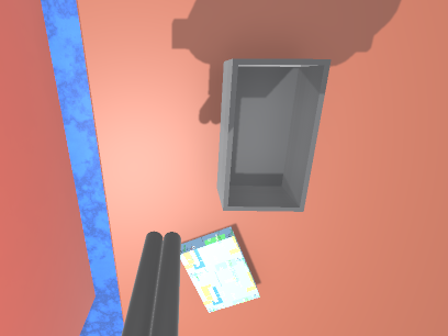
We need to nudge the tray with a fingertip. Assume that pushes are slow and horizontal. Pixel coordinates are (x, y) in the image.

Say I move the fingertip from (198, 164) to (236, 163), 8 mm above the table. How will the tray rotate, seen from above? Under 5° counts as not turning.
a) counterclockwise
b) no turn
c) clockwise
a
